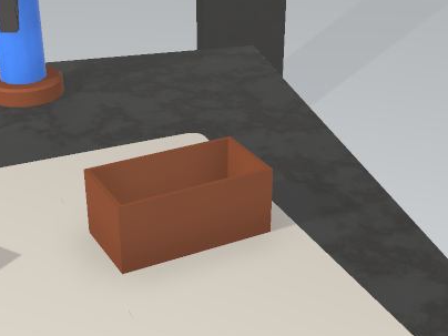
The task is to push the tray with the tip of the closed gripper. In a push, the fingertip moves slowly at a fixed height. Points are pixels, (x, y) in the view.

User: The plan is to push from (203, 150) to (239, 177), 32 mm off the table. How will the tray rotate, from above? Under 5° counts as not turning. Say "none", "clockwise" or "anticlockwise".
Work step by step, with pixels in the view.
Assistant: In the view, it goes mostly right.
The center of mass is at (179, 207). Projected to the push's height, it's at (179, 199).
The push's line passes above the center of mass.
Pushing right, above the center of mass, turns it clockwise.
Answer: clockwise
